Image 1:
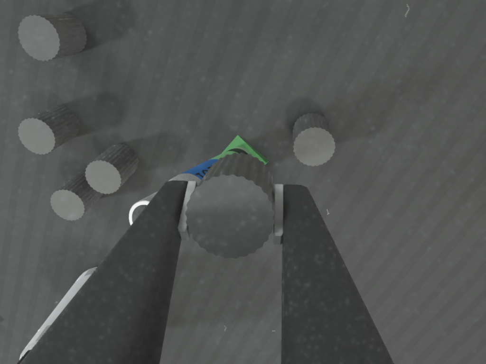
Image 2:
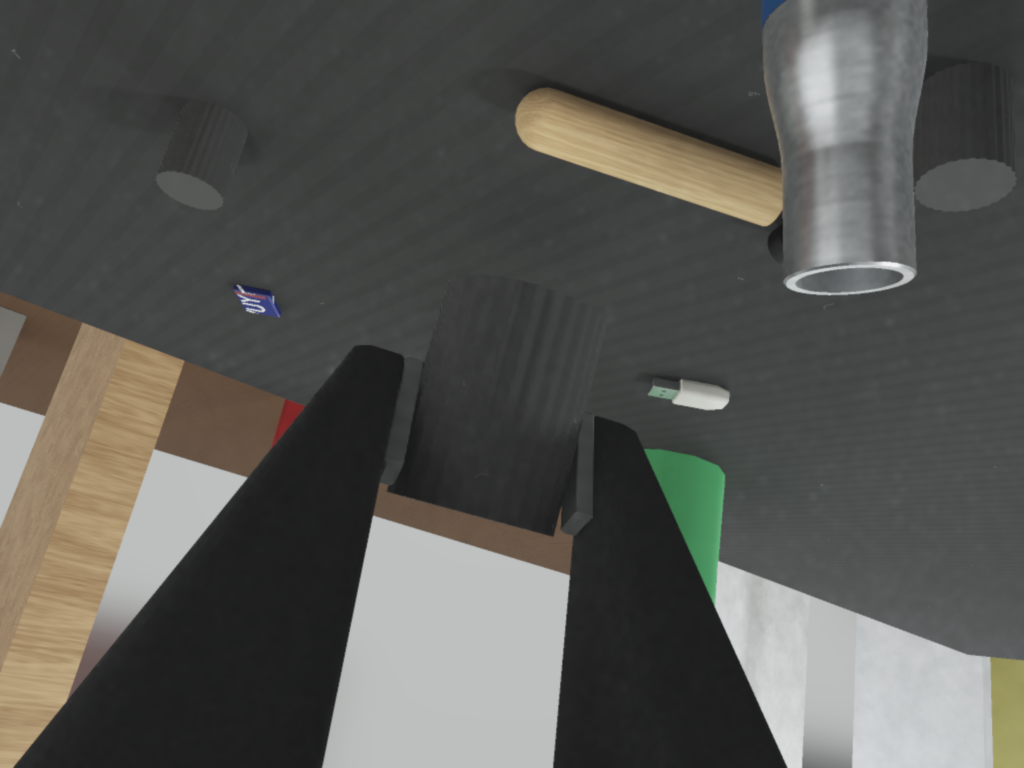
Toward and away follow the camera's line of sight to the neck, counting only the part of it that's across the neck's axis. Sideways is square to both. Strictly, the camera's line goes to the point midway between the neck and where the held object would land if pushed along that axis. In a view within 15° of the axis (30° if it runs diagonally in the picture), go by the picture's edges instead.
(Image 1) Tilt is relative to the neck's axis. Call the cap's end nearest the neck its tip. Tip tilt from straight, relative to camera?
11° away from the camera.
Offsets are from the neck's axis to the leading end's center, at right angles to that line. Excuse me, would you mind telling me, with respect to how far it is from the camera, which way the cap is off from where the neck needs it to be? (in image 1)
Too near the camera
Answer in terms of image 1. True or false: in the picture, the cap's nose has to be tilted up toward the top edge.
False
